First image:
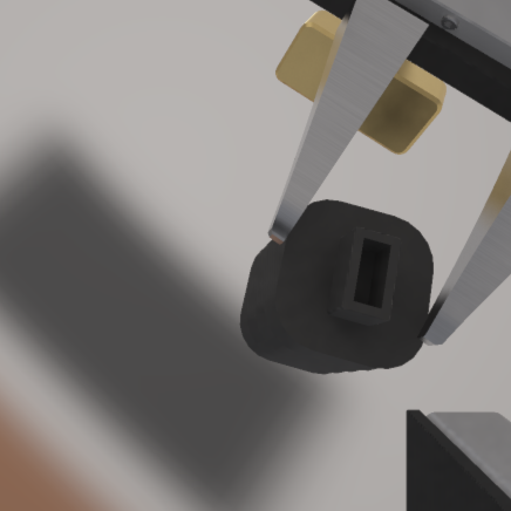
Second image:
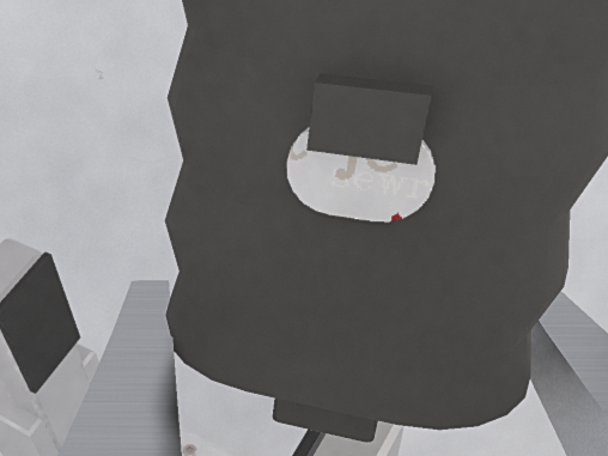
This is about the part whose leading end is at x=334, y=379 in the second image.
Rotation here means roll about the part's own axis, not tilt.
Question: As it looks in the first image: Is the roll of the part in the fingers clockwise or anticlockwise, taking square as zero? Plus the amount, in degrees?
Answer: anticlockwise, 20°
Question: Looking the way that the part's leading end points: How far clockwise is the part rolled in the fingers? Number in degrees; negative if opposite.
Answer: 20
